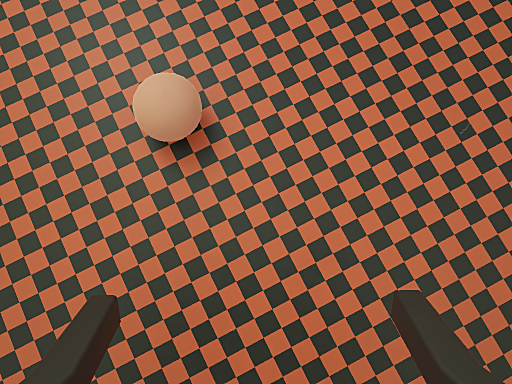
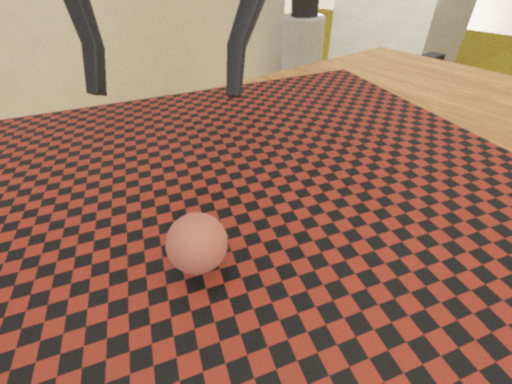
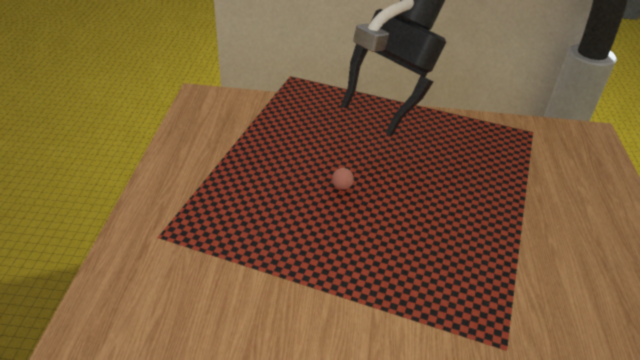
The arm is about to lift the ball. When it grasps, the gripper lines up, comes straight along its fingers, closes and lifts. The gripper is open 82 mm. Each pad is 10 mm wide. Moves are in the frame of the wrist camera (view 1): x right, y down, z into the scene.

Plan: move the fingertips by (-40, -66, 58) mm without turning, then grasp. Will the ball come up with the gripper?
Yes.

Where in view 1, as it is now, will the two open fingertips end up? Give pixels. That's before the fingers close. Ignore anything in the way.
(76, 122) and (259, 120)

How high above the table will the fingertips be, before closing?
13 mm

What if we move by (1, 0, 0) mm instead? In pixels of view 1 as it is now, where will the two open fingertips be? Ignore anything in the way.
(122, 309) and (395, 305)

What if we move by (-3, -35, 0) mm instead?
(107, 193) and (380, 189)
